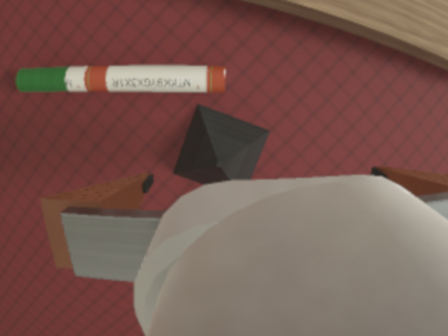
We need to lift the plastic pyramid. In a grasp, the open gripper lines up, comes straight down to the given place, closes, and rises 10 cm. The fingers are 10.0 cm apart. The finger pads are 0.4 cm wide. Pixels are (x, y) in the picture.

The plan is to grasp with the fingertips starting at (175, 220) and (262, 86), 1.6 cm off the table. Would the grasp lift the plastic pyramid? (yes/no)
no
